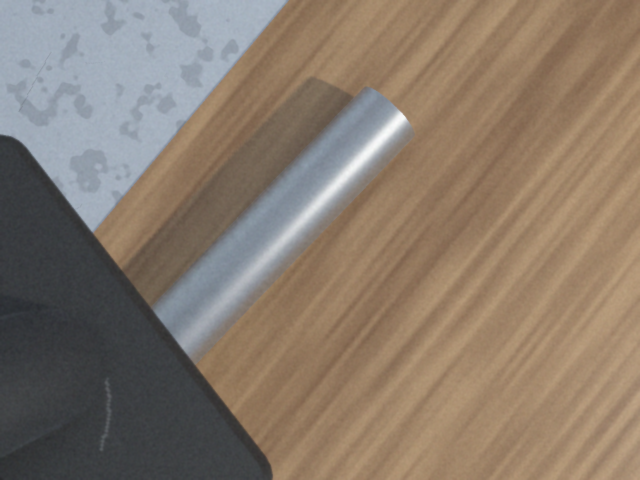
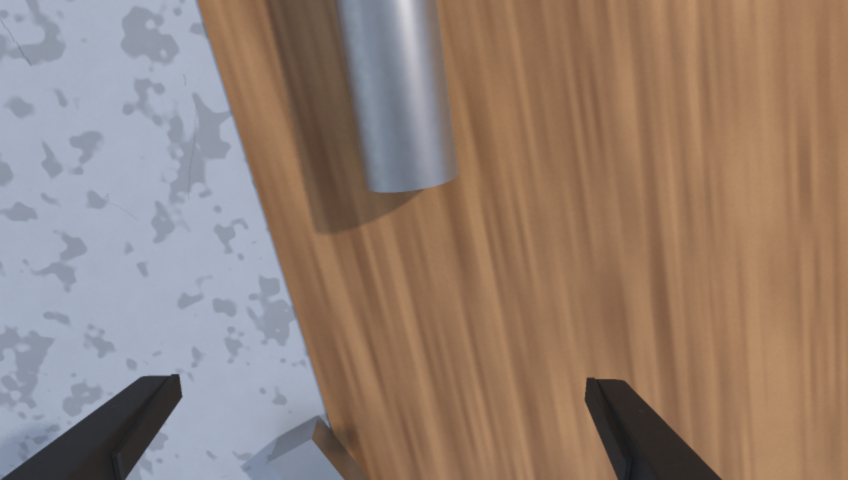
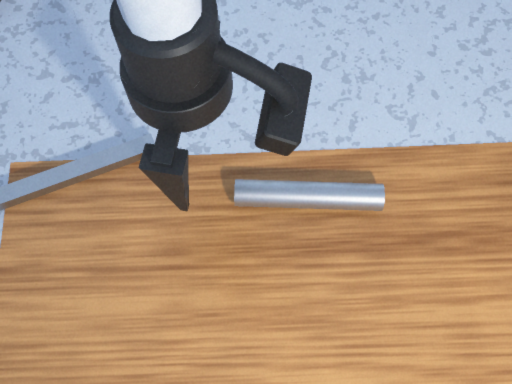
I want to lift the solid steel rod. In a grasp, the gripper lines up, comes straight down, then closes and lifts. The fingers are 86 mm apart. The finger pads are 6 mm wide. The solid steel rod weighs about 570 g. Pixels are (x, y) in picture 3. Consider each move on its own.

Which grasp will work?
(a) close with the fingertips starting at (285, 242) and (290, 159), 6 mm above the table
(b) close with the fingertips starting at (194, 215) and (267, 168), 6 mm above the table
(a)

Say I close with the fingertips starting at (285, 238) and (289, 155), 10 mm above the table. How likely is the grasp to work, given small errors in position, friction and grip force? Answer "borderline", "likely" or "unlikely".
likely
